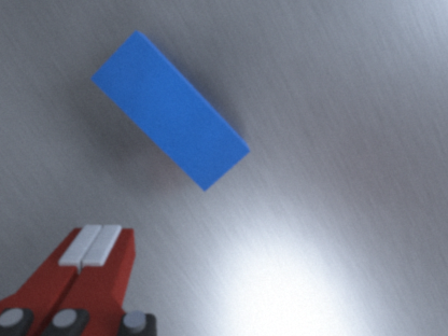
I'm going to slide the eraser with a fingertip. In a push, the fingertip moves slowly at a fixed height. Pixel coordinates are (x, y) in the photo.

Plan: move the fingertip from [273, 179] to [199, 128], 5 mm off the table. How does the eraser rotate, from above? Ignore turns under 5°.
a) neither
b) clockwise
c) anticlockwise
a
